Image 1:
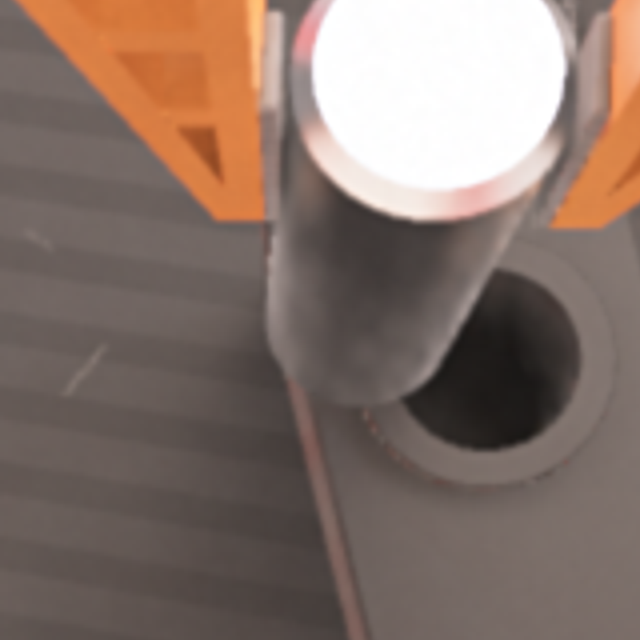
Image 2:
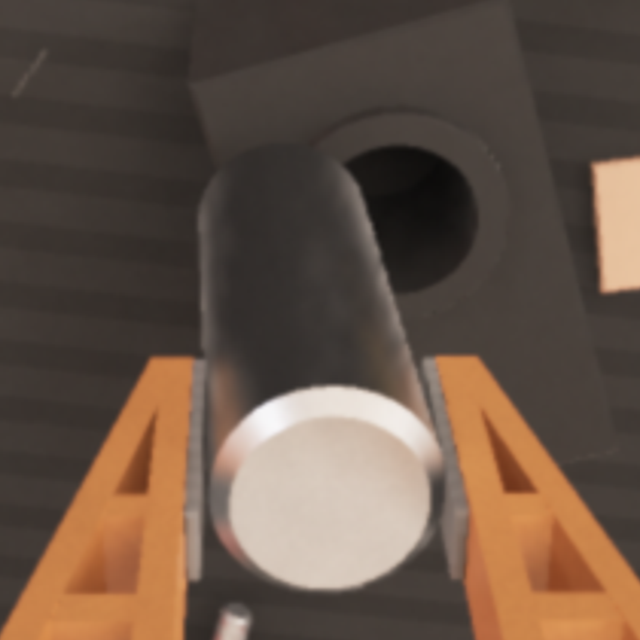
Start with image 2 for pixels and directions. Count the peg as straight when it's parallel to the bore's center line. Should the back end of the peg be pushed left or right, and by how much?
Left, 3°

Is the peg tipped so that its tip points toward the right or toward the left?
Its tip points toward the left.

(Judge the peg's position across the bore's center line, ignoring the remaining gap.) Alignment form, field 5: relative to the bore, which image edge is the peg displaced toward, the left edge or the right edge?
Left edge

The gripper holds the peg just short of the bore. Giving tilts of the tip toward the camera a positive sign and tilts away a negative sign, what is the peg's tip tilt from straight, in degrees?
-2°

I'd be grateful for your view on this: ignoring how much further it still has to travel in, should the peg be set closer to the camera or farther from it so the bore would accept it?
farther
